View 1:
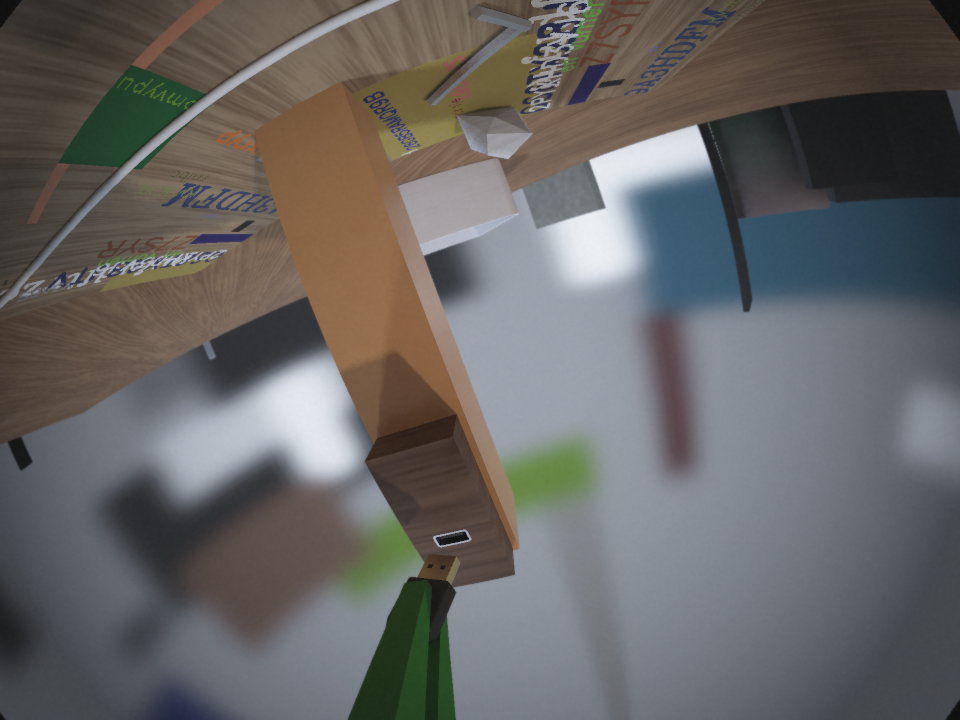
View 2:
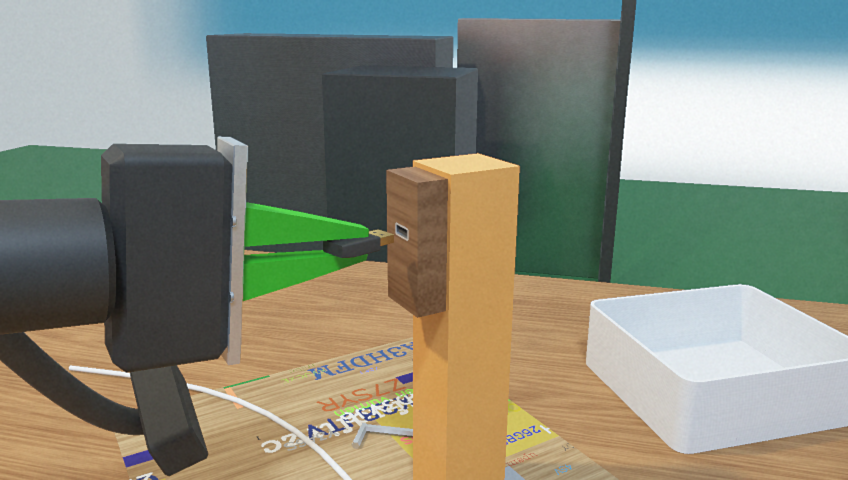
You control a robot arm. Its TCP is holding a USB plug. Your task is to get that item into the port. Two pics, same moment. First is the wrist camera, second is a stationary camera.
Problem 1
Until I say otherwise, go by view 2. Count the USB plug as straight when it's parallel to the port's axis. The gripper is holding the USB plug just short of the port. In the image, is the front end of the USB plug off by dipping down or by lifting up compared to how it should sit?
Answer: up
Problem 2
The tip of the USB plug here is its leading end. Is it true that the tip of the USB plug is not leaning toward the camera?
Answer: Yes
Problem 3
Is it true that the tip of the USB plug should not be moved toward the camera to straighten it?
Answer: No
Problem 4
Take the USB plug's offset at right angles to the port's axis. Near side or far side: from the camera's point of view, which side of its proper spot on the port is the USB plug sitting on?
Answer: Near side
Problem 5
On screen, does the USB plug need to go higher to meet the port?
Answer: Yes
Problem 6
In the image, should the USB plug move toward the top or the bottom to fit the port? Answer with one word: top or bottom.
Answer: top
